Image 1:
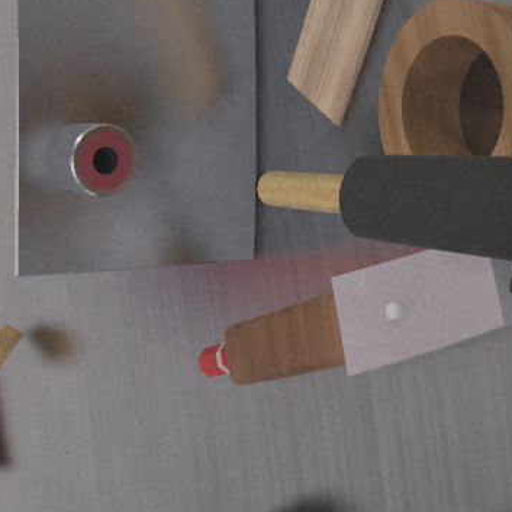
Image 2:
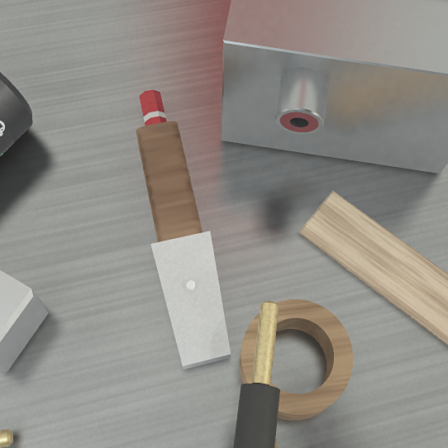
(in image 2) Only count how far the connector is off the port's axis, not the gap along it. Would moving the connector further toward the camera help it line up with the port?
Yes

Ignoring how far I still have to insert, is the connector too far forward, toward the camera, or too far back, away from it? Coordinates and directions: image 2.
It's too far back.

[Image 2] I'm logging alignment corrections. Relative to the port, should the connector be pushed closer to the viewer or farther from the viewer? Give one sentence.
It should be pushed closer to the viewer.

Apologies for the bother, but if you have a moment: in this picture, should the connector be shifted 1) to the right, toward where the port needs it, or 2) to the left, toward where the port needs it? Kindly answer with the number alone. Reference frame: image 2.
1

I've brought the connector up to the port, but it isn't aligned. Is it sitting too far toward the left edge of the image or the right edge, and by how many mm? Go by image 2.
The left edge, 1.2 mm

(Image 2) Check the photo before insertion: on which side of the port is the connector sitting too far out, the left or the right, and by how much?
The left, 1.2 mm
